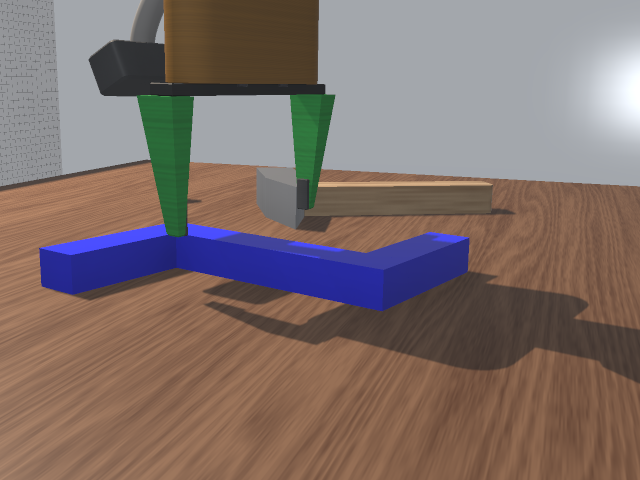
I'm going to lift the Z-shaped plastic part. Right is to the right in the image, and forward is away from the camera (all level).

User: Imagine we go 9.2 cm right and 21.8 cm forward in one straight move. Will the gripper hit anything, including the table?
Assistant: No
